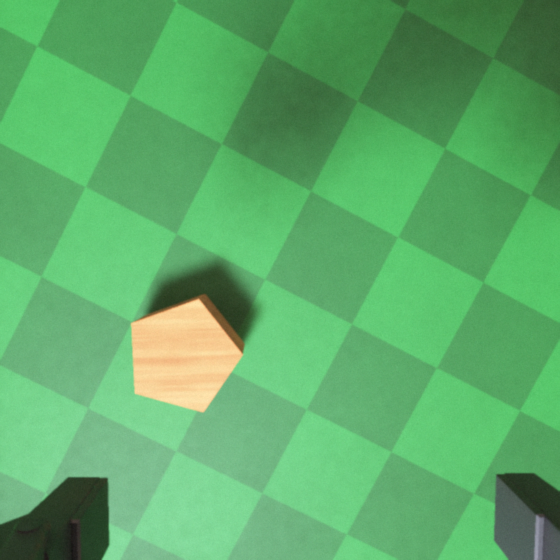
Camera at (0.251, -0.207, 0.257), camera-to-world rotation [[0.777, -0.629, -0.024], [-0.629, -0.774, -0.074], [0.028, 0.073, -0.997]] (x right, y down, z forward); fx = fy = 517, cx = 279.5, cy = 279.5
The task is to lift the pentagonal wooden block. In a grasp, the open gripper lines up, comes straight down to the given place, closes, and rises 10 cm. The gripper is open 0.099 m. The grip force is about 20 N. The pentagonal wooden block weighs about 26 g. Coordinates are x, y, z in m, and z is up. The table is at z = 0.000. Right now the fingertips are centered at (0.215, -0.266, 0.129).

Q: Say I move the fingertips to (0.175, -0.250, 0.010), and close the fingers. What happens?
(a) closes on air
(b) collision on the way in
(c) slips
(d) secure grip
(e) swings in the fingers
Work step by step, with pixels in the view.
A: Open fingertips: (98, 411) and (302, 410)
Their height above the table: 0.010 m
Way in: clear.
The fingers overlap it by 0.015 m from their tips.
They meet a corner or a slope.
That's too steep for friction to hold.
Answer: c

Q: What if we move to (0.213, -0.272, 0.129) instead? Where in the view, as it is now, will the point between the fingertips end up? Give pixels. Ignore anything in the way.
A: (312, 530)
